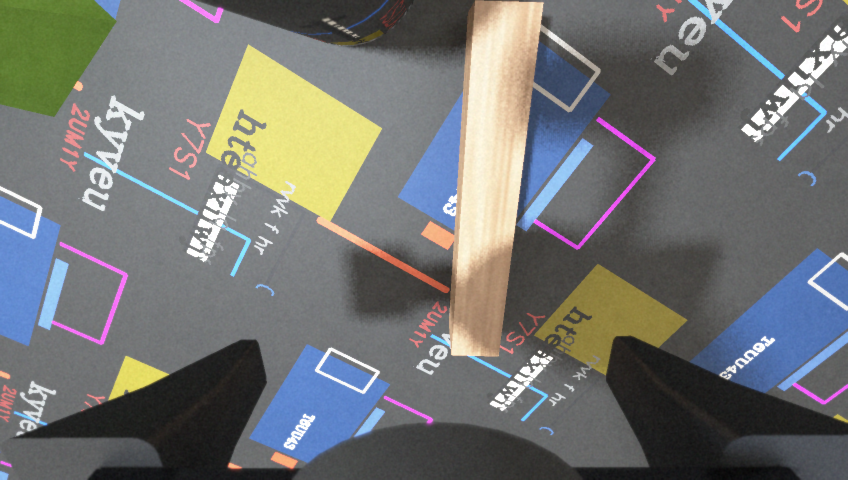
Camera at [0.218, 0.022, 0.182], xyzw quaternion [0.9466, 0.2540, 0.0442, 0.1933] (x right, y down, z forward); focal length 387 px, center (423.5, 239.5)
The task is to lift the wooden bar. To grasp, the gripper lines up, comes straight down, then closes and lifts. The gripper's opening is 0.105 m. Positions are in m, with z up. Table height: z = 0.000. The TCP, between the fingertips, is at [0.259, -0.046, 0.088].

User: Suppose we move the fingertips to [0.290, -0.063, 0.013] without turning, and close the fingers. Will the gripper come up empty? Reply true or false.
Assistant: false

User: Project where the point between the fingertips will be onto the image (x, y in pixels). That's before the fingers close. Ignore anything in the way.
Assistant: [468, 308]

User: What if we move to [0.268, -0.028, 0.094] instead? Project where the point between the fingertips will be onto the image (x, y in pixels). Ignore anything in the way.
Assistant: [494, 343]

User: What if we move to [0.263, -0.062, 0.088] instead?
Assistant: [418, 400]

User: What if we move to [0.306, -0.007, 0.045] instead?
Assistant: [586, 267]

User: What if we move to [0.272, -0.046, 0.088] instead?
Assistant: [470, 376]

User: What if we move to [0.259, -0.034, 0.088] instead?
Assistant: [454, 332]

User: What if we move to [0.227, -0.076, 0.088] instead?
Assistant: [298, 384]

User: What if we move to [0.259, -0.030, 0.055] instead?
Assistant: [455, 269]
